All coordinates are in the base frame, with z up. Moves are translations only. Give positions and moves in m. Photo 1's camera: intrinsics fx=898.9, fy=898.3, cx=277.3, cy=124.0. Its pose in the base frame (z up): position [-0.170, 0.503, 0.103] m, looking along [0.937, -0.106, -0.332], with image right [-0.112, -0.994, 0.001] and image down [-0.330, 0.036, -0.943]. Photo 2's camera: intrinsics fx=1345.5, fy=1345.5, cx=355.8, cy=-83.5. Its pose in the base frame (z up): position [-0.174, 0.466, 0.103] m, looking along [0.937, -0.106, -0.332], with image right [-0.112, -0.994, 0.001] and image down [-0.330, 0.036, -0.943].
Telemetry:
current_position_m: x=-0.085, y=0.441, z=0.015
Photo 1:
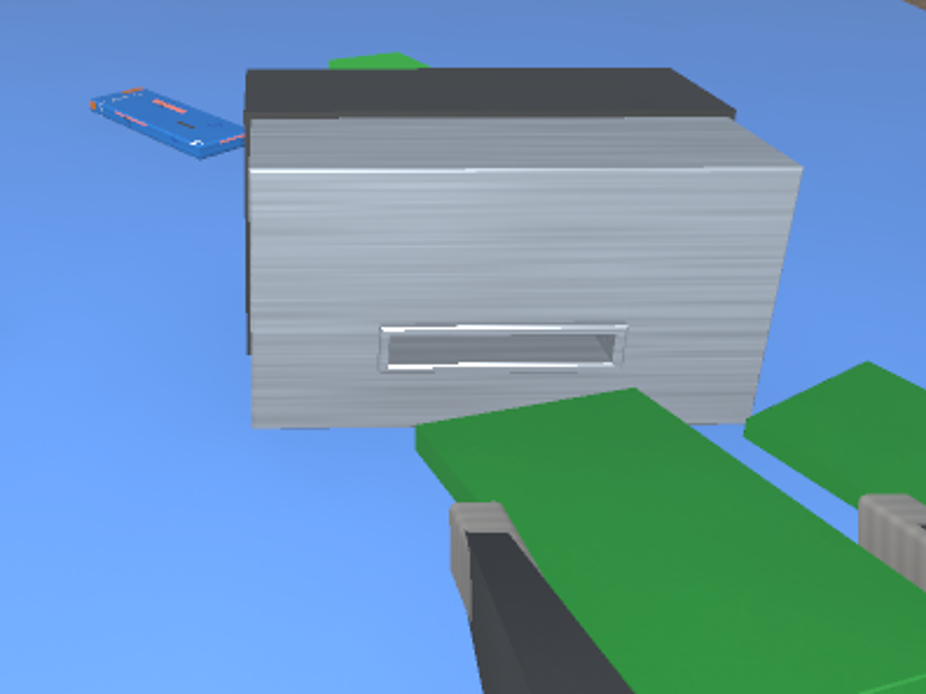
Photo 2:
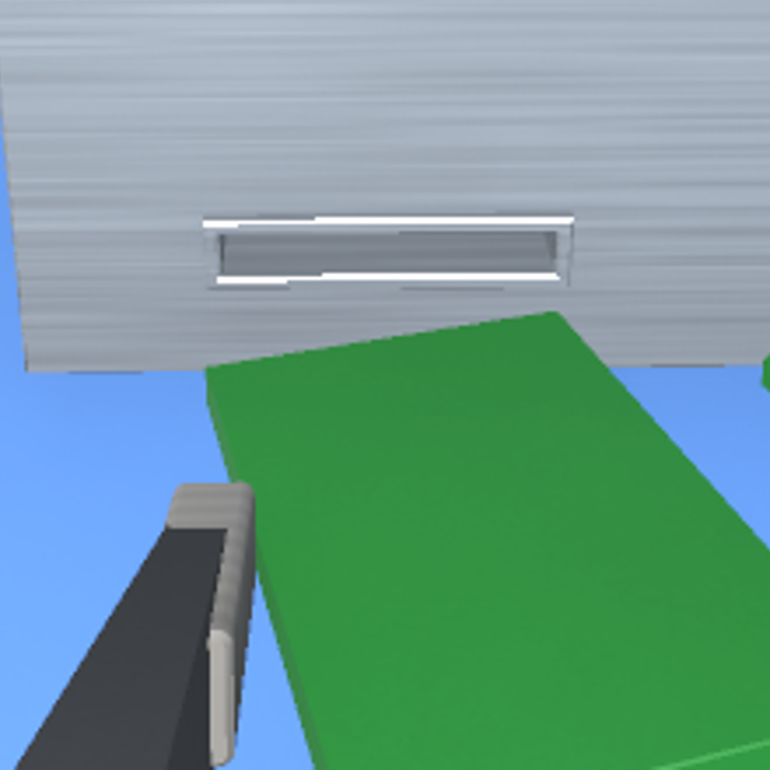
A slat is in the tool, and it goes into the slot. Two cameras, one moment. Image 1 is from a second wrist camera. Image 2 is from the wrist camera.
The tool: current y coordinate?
0.441

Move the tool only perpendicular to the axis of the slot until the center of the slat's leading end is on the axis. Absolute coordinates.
x=-0.085, y=0.440, z=0.015
